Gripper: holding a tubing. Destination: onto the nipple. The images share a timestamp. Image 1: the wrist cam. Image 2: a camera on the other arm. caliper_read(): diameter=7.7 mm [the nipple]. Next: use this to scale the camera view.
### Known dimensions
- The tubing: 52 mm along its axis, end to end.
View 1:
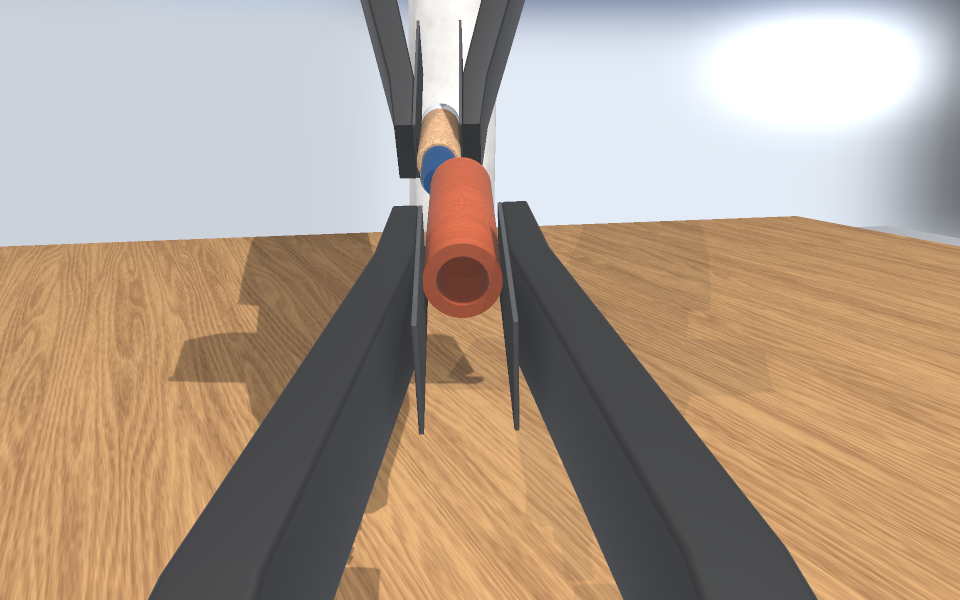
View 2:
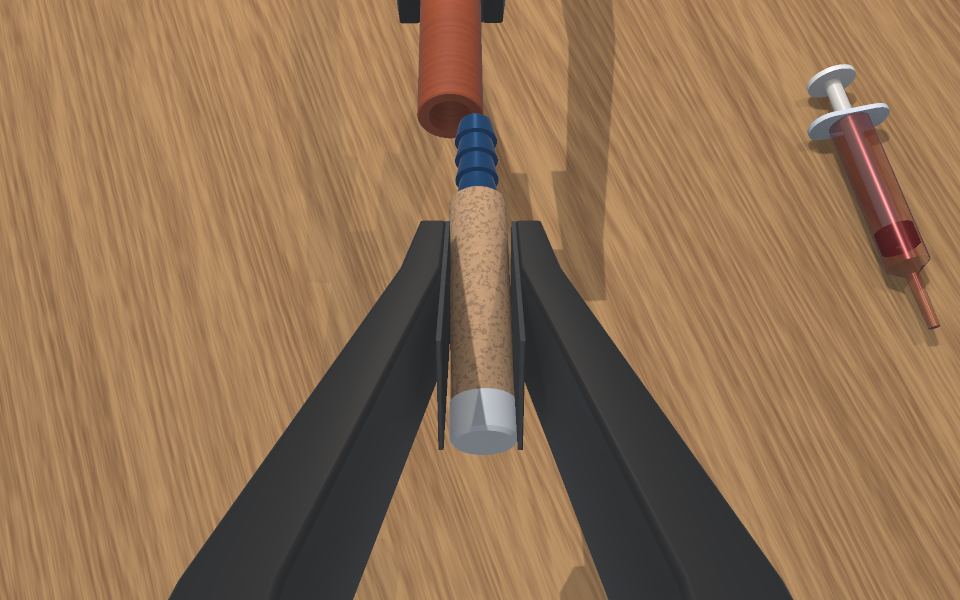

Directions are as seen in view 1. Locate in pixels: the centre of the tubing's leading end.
(460, 186)
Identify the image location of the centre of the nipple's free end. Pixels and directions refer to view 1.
(438, 183)
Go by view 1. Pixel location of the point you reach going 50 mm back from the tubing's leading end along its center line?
(462, 277)
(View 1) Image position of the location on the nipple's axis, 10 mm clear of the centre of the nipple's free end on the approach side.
(437, 196)
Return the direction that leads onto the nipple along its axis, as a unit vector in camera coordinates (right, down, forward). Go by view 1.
[-0.03, -0.37, 0.93]
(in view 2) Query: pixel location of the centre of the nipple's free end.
(475, 124)
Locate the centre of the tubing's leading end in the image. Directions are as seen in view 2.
(450, 116)
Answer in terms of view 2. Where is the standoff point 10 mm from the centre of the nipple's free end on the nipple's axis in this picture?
(474, 85)
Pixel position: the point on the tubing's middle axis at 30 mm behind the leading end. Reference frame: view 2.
(450, 8)
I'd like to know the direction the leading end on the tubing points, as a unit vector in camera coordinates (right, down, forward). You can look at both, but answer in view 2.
[0.02, 0.84, -0.55]
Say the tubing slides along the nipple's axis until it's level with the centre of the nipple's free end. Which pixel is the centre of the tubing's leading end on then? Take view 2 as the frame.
(450, 125)
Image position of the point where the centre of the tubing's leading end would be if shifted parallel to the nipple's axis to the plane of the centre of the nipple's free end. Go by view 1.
(460, 183)
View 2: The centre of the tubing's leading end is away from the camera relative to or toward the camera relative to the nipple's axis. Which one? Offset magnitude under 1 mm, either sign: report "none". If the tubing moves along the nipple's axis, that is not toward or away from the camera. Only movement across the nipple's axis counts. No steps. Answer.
none
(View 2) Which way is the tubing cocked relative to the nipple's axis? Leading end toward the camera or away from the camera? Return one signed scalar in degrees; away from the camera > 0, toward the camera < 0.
-1
